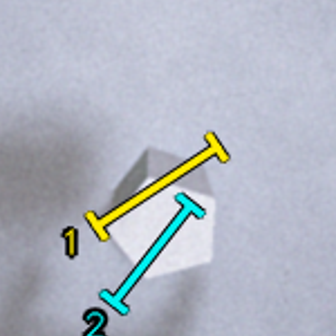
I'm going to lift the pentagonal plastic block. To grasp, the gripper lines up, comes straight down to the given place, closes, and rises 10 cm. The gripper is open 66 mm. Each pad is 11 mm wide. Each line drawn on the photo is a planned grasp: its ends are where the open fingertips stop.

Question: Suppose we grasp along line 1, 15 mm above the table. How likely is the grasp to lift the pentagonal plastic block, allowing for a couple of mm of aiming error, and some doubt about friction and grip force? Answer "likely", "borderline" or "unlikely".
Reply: likely
